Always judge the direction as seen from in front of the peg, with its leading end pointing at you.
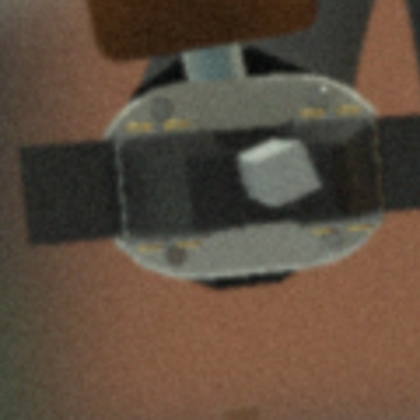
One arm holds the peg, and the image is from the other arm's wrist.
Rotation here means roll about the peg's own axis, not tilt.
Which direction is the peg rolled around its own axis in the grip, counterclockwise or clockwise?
counterclockwise
